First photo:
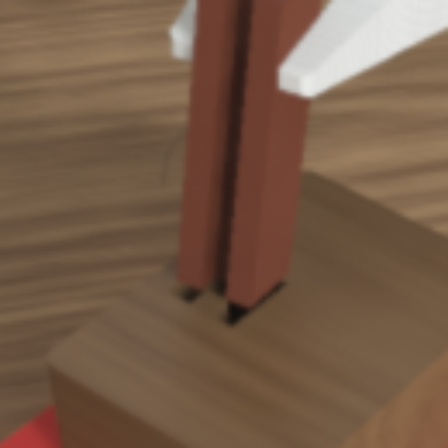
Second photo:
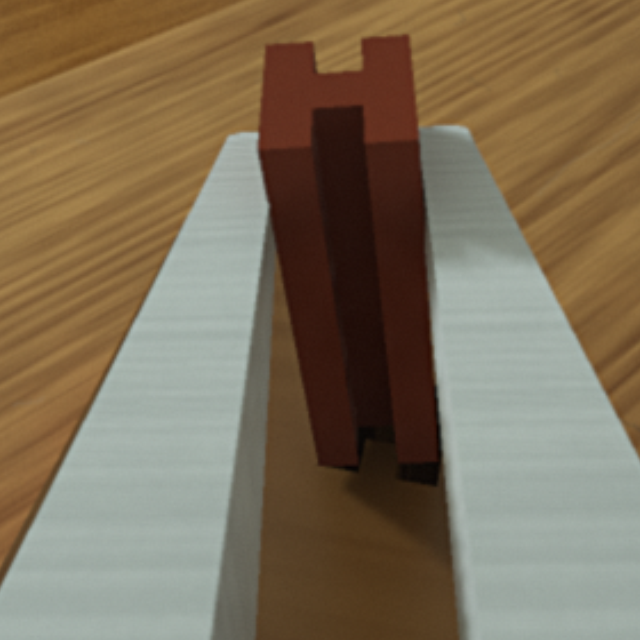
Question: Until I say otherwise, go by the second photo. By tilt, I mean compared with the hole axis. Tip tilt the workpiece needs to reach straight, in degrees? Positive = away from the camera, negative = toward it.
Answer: -10°
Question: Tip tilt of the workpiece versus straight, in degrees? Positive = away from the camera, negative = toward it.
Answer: +10°
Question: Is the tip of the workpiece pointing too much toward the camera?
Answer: No
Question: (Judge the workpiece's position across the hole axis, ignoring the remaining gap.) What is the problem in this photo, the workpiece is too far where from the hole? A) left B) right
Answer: A
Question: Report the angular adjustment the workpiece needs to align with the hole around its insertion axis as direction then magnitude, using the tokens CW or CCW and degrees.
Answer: CW 12
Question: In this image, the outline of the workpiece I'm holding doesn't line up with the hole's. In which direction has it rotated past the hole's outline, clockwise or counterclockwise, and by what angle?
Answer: Counterclockwise, 12°.
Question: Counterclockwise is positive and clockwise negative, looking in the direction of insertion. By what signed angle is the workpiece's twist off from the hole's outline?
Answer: +12°
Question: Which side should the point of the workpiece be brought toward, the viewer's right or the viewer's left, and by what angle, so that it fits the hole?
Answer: The viewer's left, 3°
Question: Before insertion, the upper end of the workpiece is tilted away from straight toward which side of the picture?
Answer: Left
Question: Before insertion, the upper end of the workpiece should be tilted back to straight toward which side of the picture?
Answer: Right
